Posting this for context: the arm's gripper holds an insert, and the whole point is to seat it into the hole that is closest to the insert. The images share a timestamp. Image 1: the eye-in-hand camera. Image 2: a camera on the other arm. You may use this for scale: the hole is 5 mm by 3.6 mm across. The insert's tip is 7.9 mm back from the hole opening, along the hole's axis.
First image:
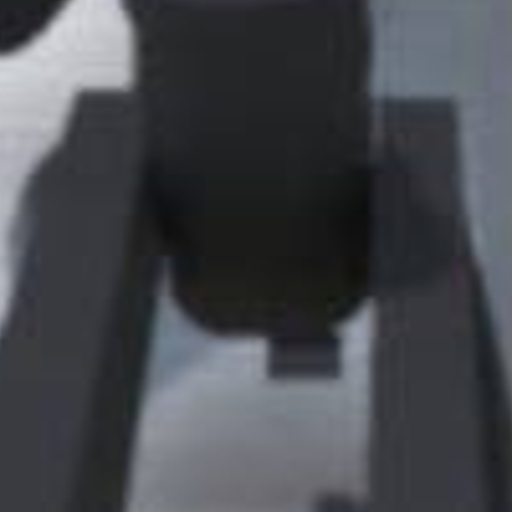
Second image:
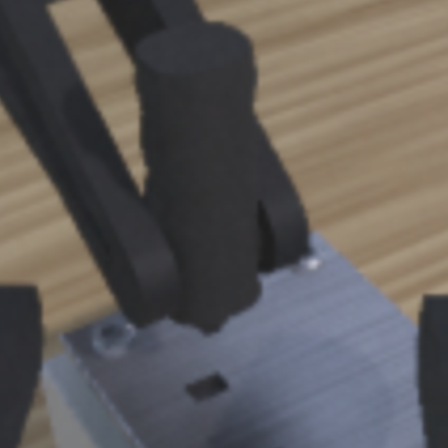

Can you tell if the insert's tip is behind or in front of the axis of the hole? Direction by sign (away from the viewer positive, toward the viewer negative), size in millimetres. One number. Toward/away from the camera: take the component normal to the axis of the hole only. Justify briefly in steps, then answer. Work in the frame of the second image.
The second image: leading end at x=210, y=331, hole at x=207, y=387
The first image: leading end at x=276, y=308, hole at x=304, y=356
Let g be the gap along the axis, d the offset away from the second image's camera, and s the offset to the right in the second image
s ≈ 1.0 mm
In the second image it looks 6.7 mm out along the axis: 0.72 g + 0.7 d = 6.7
In the first image it looks 3.0 mm out along the axis: 0.46 g - 0.77 d + 0.45 s = 3.0
Solving: g = 7.9 mm, d = 1.4 mm
Answer: 1.4

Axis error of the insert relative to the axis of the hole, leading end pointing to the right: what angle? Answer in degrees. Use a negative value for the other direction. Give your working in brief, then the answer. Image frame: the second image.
Leading end at x=210, y=331
30 mm back along its center line: x=197, y=117
If it were straight, that would be at x=193, y=117
The difference has a component of 4.1 px to the right
At about 9.51 px/mm, that's 4.1 / 9.51 = 0.4 mm
Its top leans asin(0.4 / 30) = 1° that way, so its leading end points to the left
Answer: -1

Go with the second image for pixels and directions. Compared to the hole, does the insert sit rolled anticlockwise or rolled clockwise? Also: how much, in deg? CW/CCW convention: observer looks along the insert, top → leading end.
Anticlockwise, 3°
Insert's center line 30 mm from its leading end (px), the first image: x=249, y=20
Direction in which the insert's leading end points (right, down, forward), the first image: [-0.02, 0.48, 0.88]
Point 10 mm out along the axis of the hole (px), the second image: x=201, y=326
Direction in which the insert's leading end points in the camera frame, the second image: [-0.01, 0.70, 0.71]
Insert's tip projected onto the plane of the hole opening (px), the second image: x=214, y=378
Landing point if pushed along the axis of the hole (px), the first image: x=281, y=367
